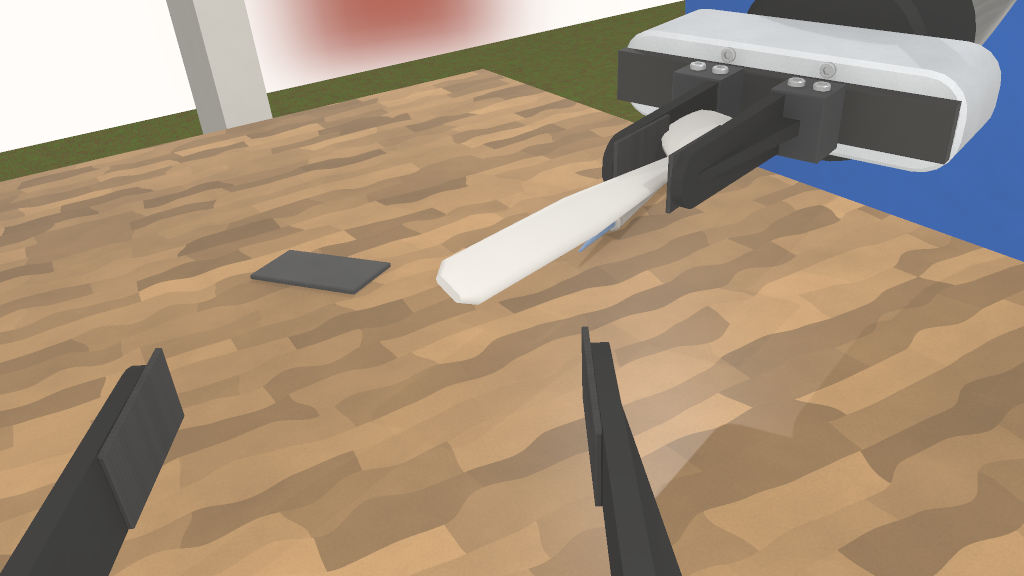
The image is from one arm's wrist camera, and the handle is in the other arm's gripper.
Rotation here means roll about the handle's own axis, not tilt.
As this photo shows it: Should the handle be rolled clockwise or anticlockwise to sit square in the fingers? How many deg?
30° anticlockwise

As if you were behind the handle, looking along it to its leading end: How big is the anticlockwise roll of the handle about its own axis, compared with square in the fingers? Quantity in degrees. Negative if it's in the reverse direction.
30

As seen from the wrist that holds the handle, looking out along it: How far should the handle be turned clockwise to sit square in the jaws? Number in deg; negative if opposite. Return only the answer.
30
